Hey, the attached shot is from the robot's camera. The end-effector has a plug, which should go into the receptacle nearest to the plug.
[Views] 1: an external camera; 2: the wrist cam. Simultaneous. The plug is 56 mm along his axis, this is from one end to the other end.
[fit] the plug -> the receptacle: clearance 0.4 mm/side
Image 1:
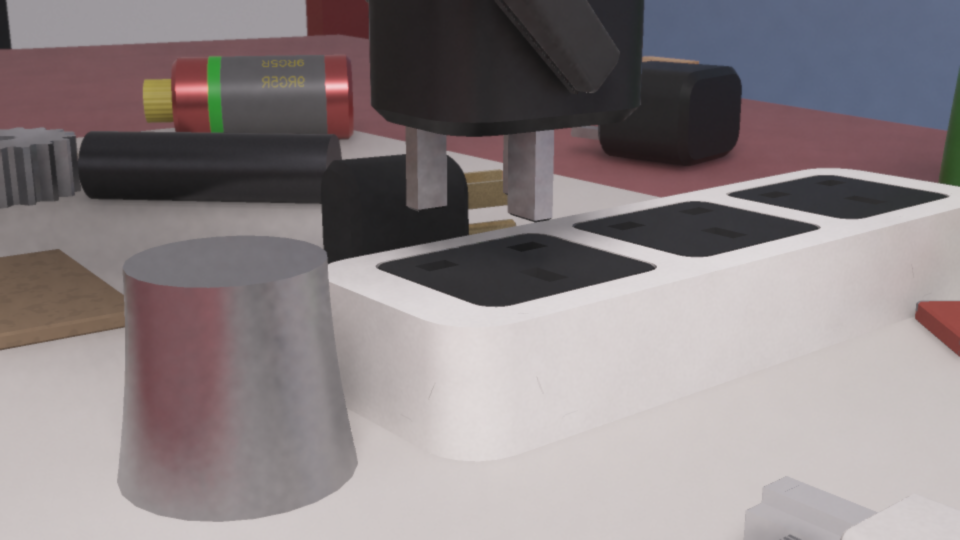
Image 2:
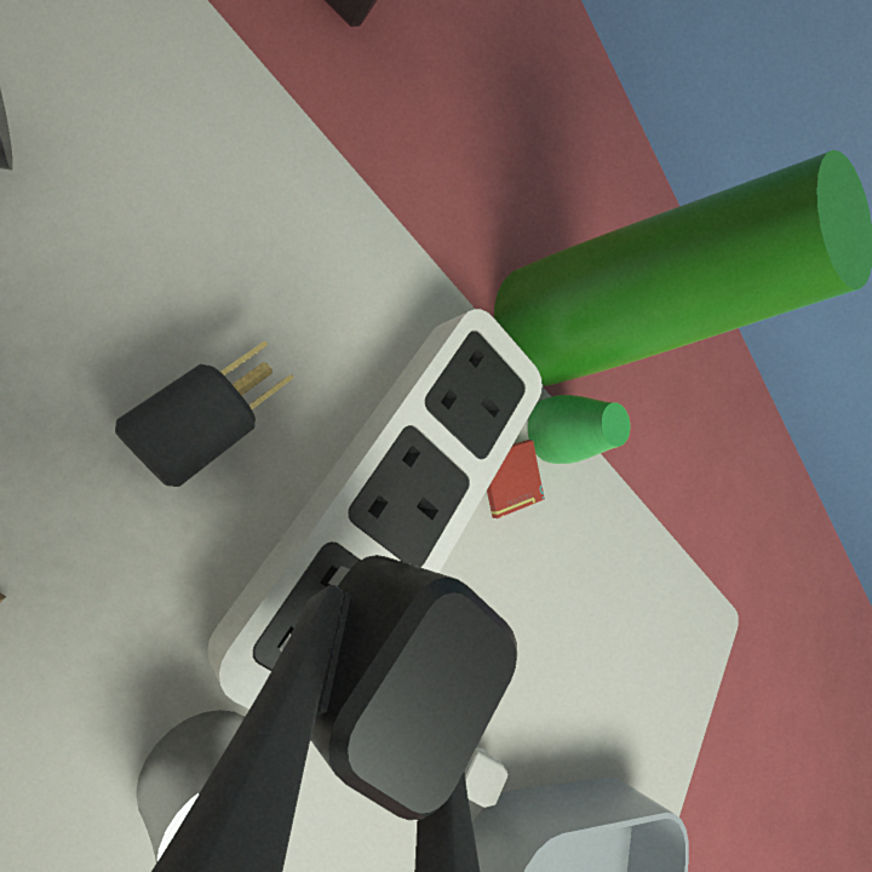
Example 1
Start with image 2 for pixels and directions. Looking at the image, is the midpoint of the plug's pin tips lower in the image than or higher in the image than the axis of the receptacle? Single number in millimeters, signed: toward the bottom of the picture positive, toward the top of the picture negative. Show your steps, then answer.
Leading end at (338, 626), receptacle at (333, 622)
Gap along the axis ≈ 10.0 mm
Pushed straight in, it lands at (326, 618)
Its miss has a component of 5.4 px toward the top of the picture
Scale that way ≈ 3.17 px/mm
Offset = 5.4 / 3.17 = 1.7 mm
So: -1.7

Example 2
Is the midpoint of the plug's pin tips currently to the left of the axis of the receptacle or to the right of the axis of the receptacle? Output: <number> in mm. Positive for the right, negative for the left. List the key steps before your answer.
Leading end at (338, 626), receptacle at (333, 622)
Gap along the axis ≈ 10.0 mm
Pushed straight in, it lands at (326, 618)
Its miss has a component of 7.4 px to the left
Scale that way ≈ 2.99 px/mm
Offset = 7.4 / 2.99 = 2.5 mm
So: -2.5

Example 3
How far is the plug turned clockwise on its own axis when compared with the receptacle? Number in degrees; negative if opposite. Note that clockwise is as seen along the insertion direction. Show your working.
Across its leading end, its midline runs from (308, 669) to (366, 587)
Matched to the receptacle, that would run from (310, 670) to (364, 585)
So it's rolled about 4° clockwise
So: 4

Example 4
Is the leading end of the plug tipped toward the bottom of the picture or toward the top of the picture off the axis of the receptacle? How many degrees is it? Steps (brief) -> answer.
Leading end at (338, 626)
50 mm back along its center line: (425, 687)
If it were straight, that would be at (424, 688)
The difference has a component of 0.5 px toward the top of the picture
At about 4.74 px/mm, that's 0.5 / 4.74 = 0.1 mm
Its rear end leans asin(0.1 / 50) = 0° that way
So: 0 degrees
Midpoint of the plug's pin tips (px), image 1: (505, 210)
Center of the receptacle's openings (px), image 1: (515, 265)
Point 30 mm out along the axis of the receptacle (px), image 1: (516, 102)
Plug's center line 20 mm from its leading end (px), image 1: (506, 101)
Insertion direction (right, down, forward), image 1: [0.00, 0.96, 0.27]
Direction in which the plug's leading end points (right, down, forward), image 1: [0.00, 0.96, 0.27]
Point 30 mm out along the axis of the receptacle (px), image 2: (374, 651)
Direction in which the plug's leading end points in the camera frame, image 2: [-0.53, 0.06, 0.85]
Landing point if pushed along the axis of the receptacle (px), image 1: (504, 262)
